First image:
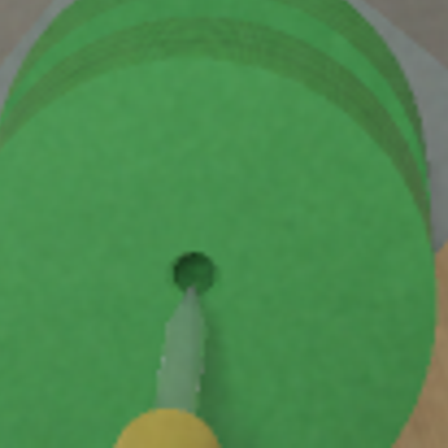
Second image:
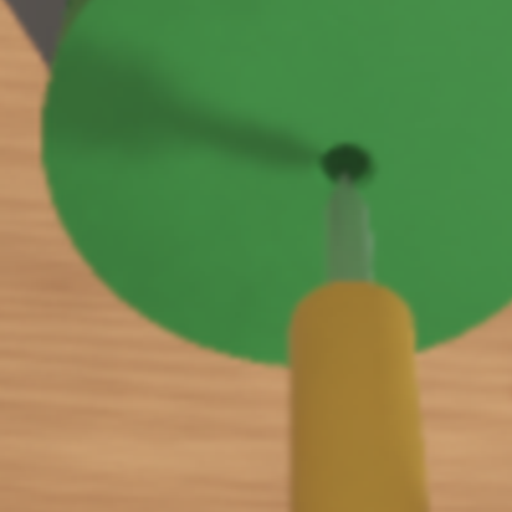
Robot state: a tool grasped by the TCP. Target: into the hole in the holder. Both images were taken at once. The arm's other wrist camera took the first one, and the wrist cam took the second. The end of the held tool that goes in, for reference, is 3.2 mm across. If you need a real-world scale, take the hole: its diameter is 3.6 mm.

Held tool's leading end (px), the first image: [192, 288]
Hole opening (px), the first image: [194, 278]
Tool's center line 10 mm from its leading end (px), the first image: [179, 381]
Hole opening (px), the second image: [344, 168]
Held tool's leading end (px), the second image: [344, 175]
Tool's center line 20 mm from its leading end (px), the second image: [352, 352]
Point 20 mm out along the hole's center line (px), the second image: [351, 342]
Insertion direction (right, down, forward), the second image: [-0.01, -0.57, 0.83]
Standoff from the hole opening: 1.1 mm
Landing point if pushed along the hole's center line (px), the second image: [344, 167]
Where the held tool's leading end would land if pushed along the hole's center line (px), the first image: [193, 279]
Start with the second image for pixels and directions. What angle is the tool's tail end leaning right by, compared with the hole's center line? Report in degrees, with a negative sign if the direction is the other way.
0
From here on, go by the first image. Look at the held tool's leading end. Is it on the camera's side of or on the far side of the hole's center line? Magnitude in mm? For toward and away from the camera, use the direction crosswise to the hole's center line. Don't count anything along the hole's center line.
0.1 mm to the far side
